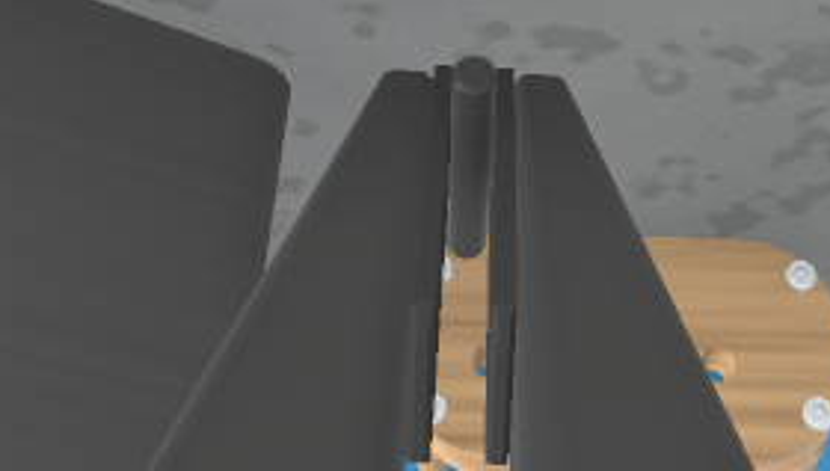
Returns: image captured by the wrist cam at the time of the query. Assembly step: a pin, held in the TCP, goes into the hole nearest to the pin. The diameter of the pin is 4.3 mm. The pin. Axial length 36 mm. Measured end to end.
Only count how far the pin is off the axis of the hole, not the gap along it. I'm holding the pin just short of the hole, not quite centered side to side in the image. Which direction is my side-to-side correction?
Rightward.

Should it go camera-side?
No.

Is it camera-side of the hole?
Yes.

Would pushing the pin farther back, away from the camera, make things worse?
No
